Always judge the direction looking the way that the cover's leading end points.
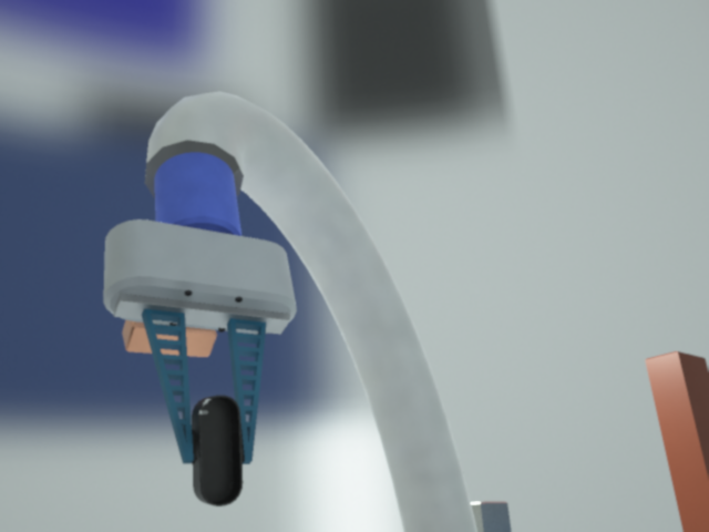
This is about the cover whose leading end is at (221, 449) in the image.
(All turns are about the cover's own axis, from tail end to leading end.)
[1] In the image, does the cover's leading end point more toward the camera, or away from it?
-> toward

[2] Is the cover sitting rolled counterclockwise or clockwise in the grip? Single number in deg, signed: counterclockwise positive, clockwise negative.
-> -5.9

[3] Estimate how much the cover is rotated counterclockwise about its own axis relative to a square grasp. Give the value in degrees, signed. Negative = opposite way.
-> -5.9
